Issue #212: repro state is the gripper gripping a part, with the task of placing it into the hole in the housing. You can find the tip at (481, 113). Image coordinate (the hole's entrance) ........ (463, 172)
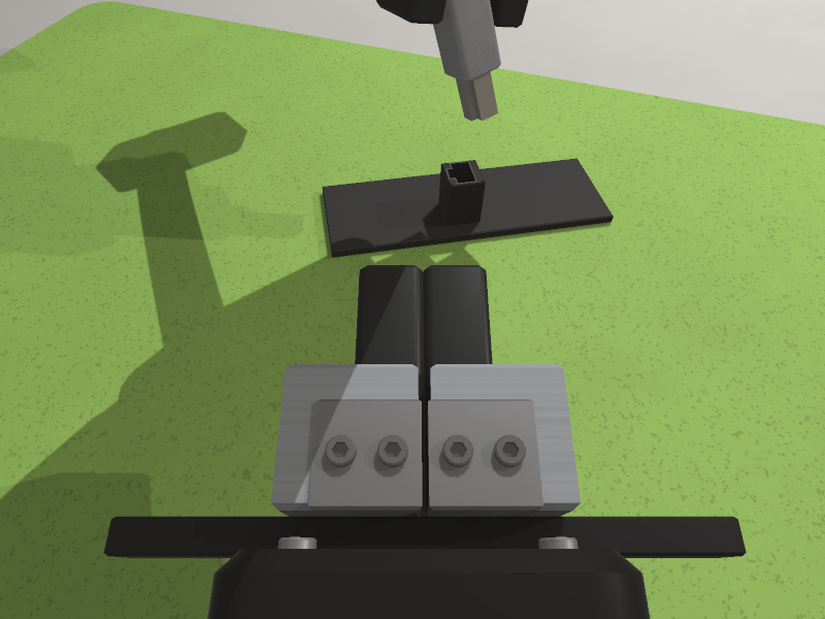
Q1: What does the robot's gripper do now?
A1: Swing the part's top 18.0° to the right and 8.7° toward the viewer, pivoting on its tip. Roll it 15.1° clockwise, as seen from its top. Shift the part 4 mm to the left and 2 mm away from the viewer. Then guide it straight in.
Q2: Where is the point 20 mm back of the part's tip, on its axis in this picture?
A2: (469, 54)
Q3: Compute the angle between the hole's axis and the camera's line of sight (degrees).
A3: 53.1
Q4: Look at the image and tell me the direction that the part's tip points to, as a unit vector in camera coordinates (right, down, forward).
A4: [0.28, 0.73, 0.62]
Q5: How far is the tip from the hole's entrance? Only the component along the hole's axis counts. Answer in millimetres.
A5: 27 mm
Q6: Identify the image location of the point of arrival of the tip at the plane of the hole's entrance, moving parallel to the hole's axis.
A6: (474, 176)
